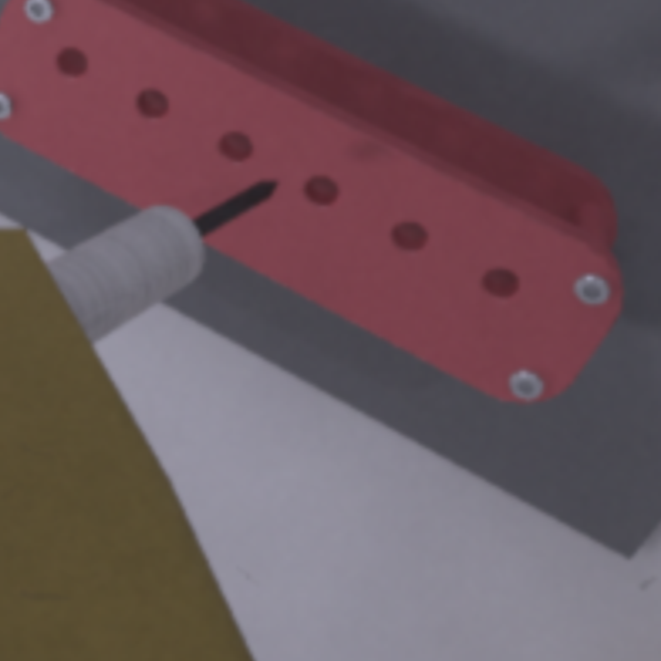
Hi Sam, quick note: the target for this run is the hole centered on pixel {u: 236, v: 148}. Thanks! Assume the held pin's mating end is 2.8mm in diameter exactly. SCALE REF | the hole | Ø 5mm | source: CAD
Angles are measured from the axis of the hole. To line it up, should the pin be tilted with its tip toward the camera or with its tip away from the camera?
Tilt it 3° with its tip toward the camera.
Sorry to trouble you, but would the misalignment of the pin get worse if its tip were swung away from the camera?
Yes
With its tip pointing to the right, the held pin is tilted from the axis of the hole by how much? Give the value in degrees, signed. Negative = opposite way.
19
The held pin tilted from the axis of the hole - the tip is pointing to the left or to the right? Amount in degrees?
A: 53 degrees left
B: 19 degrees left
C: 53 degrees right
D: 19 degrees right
D
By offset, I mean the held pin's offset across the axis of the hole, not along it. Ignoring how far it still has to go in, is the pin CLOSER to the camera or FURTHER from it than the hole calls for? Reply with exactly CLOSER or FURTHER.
CLOSER
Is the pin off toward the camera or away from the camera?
toward the camera
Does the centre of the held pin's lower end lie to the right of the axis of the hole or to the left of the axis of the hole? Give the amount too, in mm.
7.6 mm right
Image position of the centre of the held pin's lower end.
(277, 182)
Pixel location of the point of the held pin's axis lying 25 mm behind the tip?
(193, 231)
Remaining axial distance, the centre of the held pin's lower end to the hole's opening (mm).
8.6 mm
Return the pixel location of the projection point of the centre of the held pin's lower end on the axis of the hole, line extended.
(224, 173)
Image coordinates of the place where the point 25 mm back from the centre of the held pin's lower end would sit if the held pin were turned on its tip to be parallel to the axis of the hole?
(244, 270)
